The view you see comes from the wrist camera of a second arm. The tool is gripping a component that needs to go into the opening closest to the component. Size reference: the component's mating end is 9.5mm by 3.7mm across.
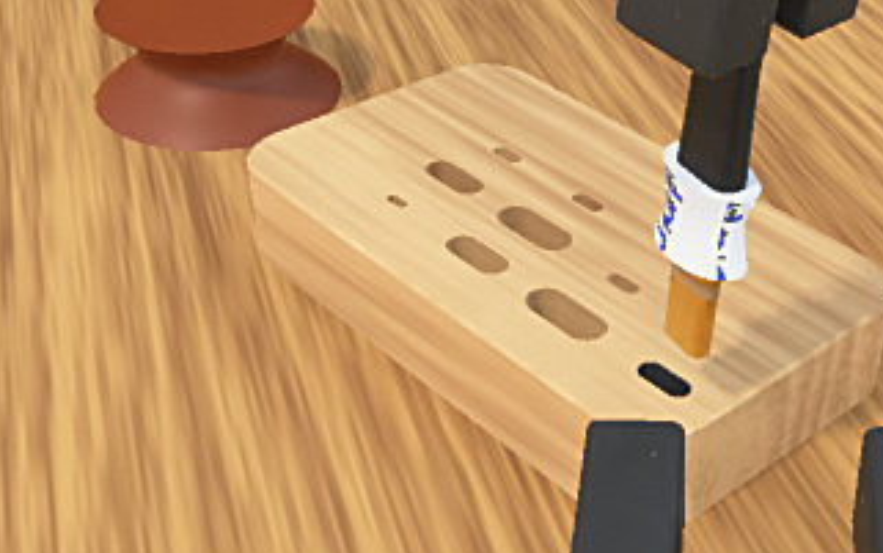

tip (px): (686, 341)
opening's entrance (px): (664, 379)
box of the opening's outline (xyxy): [637, 362, 690, 396]
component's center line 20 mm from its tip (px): (702, 232)
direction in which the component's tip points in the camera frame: [-0.09, 0.75, 0.66]
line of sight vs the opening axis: 51°
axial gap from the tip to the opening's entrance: 12 mm
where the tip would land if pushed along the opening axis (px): (680, 400)

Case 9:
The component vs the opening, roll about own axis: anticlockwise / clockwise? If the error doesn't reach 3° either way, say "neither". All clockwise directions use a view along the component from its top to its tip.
clockwise

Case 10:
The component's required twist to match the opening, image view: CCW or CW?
CCW

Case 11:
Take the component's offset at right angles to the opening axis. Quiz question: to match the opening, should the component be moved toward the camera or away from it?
Away from it

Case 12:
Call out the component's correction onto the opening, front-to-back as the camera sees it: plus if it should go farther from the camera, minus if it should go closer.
+5 mm

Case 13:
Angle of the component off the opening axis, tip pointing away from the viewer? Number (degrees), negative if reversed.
1

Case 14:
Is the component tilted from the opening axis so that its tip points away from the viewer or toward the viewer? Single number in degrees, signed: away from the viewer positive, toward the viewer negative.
1

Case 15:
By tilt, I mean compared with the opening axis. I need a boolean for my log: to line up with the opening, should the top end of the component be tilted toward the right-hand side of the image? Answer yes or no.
no
